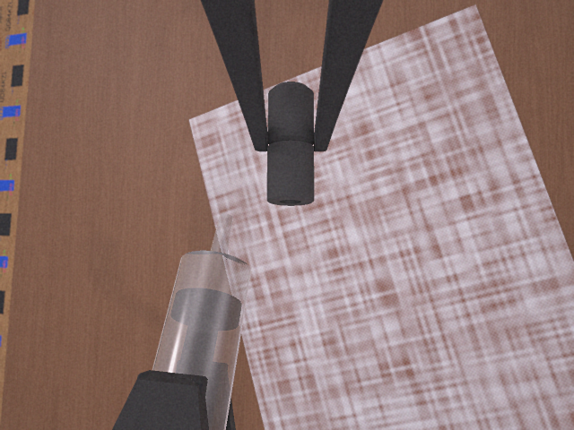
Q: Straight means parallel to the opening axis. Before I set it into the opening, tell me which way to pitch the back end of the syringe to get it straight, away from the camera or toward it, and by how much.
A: Away from the camera by 22°
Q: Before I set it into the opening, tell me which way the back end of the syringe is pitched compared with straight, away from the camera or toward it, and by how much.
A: Toward the camera by 22°
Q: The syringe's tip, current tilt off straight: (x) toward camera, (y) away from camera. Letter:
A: y
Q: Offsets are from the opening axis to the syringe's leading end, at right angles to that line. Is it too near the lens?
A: No
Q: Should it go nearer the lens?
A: Yes
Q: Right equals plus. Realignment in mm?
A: 19.3 mm
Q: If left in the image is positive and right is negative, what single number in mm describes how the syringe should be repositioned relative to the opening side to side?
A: -19.3 mm
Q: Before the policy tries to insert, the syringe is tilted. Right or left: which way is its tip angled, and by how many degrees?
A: Right, 7 degrees
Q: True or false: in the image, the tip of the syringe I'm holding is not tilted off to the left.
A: True
